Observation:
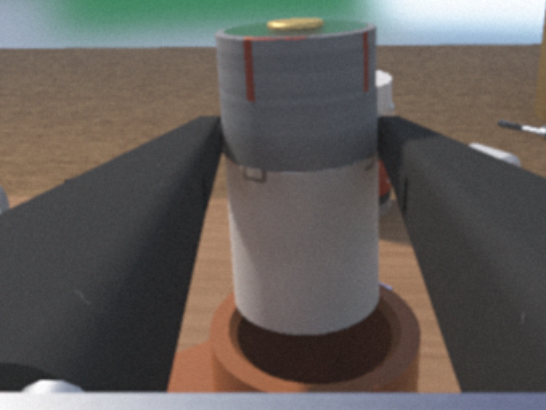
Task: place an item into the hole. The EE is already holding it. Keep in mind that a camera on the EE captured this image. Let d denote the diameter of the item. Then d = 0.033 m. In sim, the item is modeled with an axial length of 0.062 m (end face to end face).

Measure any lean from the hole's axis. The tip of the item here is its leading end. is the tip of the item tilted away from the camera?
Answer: no

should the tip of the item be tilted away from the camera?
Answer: yes

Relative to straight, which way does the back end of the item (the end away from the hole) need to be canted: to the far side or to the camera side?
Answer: Camera side

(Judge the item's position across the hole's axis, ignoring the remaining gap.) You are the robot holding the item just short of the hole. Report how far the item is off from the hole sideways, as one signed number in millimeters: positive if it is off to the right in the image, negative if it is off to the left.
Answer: -1.6 mm

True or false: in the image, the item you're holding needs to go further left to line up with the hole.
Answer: False

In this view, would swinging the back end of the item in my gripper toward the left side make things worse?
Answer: Yes

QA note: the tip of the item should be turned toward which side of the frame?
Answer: Left

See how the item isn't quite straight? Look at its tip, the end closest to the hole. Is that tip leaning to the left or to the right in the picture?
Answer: Right

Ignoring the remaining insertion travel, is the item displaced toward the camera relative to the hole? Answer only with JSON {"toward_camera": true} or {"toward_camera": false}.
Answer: {"toward_camera": false}

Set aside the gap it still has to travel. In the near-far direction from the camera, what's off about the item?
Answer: It's too far from the camera.
